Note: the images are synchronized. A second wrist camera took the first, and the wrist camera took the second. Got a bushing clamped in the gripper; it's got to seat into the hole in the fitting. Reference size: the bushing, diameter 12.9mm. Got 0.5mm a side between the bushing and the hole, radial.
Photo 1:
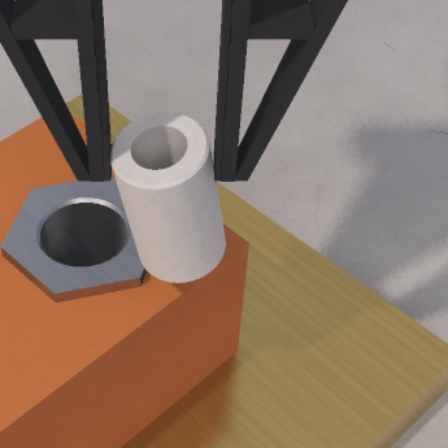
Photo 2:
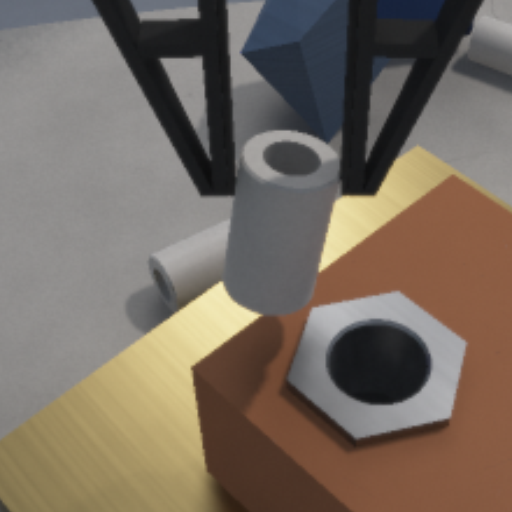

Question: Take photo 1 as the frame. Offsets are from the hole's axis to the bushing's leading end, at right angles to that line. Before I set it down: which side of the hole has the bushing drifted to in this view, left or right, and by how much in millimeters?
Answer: Right, 14.8 millimeters
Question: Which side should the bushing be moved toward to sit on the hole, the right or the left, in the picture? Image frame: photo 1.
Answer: left
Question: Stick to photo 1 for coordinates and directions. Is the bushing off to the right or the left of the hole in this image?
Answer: The right
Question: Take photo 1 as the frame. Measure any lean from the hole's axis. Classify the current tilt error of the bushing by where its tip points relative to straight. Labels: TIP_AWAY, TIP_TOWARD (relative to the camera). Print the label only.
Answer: TIP_AWAY
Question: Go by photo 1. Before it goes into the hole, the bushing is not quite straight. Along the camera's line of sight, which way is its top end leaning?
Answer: Toward the camera
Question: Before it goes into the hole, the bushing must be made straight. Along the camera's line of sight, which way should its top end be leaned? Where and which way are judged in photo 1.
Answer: Away from the camera
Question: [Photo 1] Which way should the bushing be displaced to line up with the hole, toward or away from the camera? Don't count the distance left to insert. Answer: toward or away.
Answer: away
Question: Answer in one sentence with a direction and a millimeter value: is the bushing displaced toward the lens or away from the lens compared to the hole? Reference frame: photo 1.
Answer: It is displaced 9.6 mm toward the lens.
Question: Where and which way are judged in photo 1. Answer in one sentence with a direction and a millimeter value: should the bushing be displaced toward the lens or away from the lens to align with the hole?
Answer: It should be displaced 9.6 mm away from the lens.
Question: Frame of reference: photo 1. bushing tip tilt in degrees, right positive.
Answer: 9.0
